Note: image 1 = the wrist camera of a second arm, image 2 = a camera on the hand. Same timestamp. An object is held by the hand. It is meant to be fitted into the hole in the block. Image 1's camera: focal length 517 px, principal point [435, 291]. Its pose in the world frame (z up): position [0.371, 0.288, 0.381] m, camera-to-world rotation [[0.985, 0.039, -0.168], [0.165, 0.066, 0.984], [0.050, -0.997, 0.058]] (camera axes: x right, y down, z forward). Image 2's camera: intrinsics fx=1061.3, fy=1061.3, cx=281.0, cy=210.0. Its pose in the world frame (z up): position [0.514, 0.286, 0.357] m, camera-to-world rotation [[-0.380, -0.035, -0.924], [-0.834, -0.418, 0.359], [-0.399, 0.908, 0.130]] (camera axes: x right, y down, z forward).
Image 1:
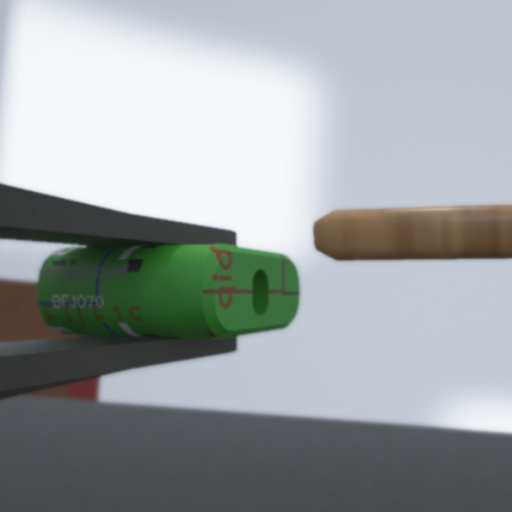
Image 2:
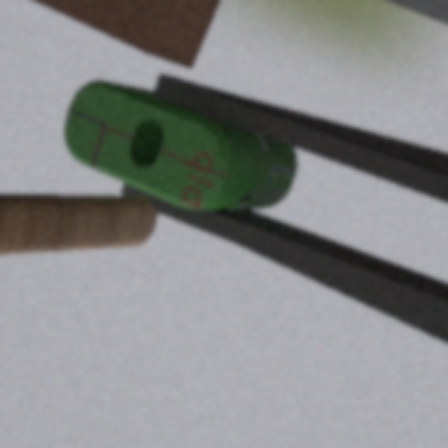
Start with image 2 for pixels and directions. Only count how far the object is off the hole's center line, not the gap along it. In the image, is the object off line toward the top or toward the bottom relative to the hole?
Toward the bottom
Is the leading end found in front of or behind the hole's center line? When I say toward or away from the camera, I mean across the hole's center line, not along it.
in front
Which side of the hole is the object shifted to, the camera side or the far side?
The camera side, 13.8 mm.
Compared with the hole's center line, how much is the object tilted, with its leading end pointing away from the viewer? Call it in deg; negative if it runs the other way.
0
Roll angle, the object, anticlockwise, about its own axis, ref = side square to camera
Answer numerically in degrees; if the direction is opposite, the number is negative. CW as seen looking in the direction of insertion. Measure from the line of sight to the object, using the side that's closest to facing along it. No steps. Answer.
-14
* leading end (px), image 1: [317, 235]
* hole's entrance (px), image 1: [260, 292]
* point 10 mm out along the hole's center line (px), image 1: [300, 292]
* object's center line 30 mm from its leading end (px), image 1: [472, 232]
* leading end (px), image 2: [147, 221]
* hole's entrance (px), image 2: [146, 143]
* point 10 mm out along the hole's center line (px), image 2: [122, 140]
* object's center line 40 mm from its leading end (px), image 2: [20, 223]
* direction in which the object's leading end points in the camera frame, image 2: [0.40, 0.00, 0.92]
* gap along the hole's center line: 21.4 mm
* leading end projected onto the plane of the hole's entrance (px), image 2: [198, 220]
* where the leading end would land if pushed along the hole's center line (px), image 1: [215, 237]
